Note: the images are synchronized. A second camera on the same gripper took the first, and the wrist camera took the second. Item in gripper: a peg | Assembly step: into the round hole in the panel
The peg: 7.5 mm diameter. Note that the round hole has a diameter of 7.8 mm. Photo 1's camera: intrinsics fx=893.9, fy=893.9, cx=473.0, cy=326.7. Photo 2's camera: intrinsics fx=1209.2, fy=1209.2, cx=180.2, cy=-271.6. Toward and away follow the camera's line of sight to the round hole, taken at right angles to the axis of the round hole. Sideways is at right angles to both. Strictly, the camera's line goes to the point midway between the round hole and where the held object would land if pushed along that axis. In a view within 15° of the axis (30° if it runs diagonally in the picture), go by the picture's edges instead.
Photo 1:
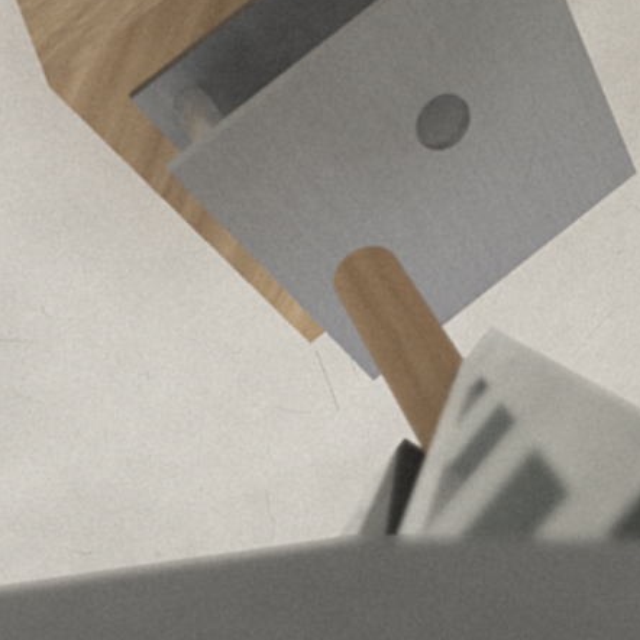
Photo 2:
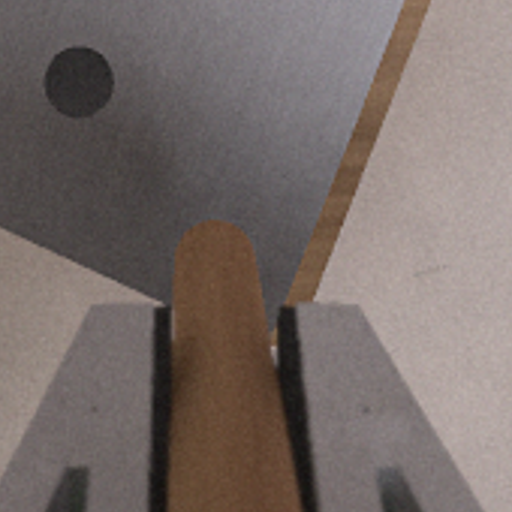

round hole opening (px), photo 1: [443, 122]
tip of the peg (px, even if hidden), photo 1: [364, 271]
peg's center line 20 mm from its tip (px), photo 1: [435, 389]
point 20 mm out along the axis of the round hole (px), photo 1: [521, 194]
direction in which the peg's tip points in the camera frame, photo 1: [-0.42, -0.59, 0.69]
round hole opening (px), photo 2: [78, 82]
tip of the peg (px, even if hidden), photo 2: [214, 258]
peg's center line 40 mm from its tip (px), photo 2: [231, 481]
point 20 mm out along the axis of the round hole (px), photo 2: [50, 115]
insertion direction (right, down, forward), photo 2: [0.05, 0.13, 0.99]
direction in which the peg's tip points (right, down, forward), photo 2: [0.00, 0.10, 0.99]
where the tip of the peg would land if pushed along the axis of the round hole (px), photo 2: [219, 202]
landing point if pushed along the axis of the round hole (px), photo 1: [301, 186]
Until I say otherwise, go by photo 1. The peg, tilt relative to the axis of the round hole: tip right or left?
right
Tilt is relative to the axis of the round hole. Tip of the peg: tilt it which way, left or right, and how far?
3° to the left
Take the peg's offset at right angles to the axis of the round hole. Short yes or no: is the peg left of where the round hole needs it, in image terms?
Yes
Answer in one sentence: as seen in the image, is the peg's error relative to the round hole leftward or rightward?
Its error is leftward.
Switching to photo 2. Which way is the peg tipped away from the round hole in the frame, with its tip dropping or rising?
rising
